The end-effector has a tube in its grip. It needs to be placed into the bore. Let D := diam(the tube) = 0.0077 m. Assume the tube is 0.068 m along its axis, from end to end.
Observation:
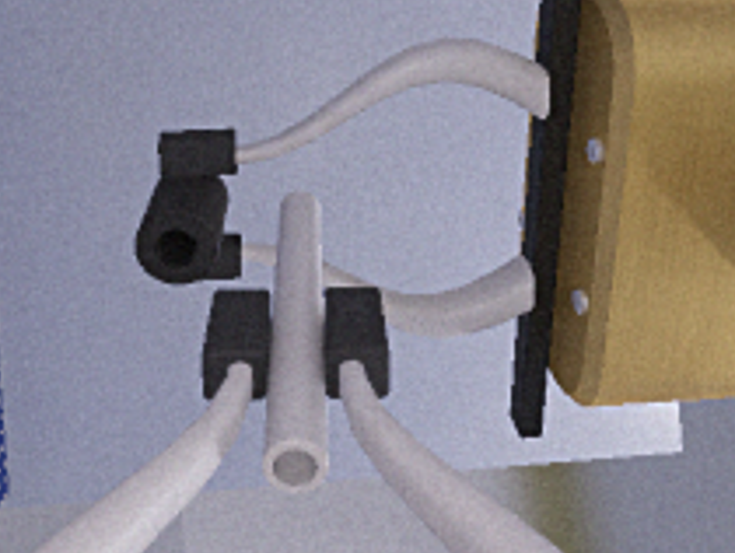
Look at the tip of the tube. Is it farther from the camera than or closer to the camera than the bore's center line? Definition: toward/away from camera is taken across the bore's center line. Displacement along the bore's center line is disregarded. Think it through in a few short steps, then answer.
Leading end at [299, 209], bore at [176, 248]
Gap along the axis ≈ 2.3 mm
Pushed straight in, it lands at [299, 203]
Its miss has a component of 63.2 px closer to the camera
Scale that way ≈ 4.62 px/mm
Offset = 63.2 / 4.62 = 13.7 mm
Final answer: Closer
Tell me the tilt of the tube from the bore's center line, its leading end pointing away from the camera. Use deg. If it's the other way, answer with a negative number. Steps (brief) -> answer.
If it were straight, the tube would be seen about 26° from end-on
It's seen about 26° from end-on
Its rear end leans 26 - 26 = 0°
Final answer: 0
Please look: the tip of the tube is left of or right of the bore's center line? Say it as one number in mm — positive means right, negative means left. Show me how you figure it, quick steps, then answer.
Leading end at [299, 209], bore at [176, 248]
Gap along the axis ≈ 2.3 mm
Pushed straight in, it lands at [299, 203]
Its miss has a component of 114.4 px right
Scale that way ≈ 5.15 px/mm
Offset = 114.4 / 5.15 = 22.2 mm
Final answer: 22.2
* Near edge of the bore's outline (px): [179, 229]
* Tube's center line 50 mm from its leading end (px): [296, 371]
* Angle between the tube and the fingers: 0°
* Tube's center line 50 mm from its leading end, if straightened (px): [296, 371]
